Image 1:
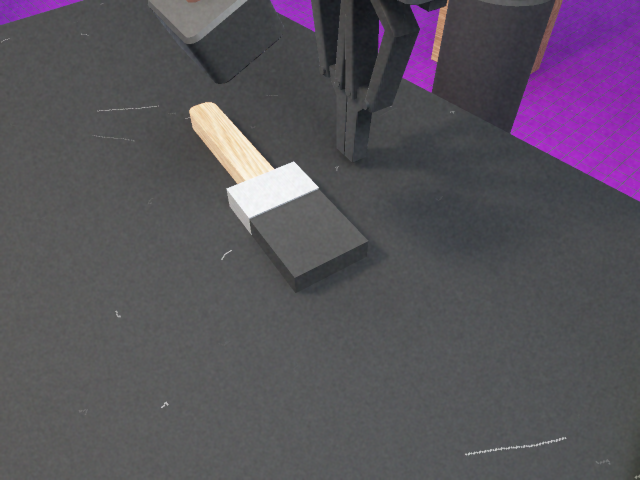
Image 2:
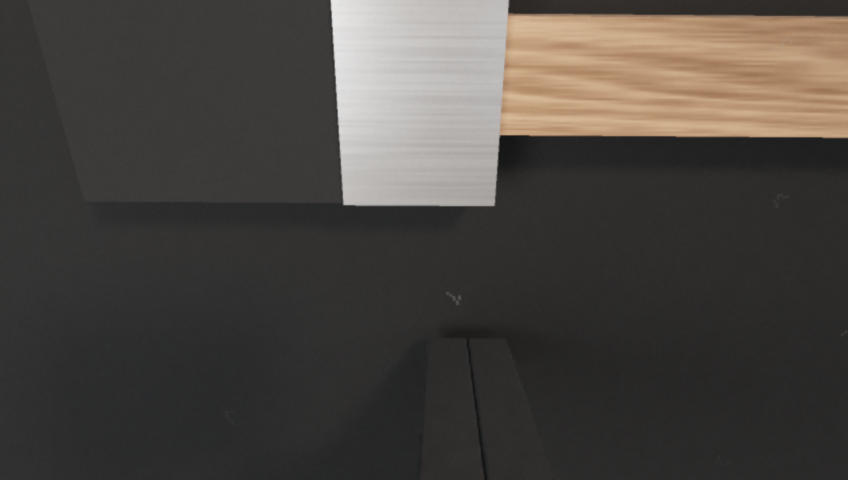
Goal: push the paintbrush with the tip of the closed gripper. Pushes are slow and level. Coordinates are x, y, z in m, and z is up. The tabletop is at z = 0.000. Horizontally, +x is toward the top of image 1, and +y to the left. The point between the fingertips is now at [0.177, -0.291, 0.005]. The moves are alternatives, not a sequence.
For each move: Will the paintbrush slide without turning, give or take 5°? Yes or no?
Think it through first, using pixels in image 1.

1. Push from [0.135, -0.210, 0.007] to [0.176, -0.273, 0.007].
Center of mass: [267, 190]
Path: [206, 197] to [322, 150]
Looking along the push, its line passes 0.012 m left of the center of mass.
Pushing on the left turns it clockwise.
Answer: No

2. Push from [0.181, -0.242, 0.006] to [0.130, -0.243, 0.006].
Center of mass: [267, 190]
Path: [270, 145] to [266, 204]
The line of the push goes through the center of mass.
That leaves almost no lever to turn it.
Answer: Yes

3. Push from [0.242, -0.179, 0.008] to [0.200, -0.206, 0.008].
Center of mass: [267, 190]
Path: [184, 89] to [215, 126]
Looking along the push, its line passes 0.001 m left of the center of mass.
That leaves almost no lever to turn it.
Answer: Yes

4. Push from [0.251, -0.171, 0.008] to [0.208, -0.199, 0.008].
Center of mass: [267, 190]
Path: [175, 81] to [206, 117]
The line of the push goes through the center of mass.
That leaves almost no lever to turn it.
Answer: Yes
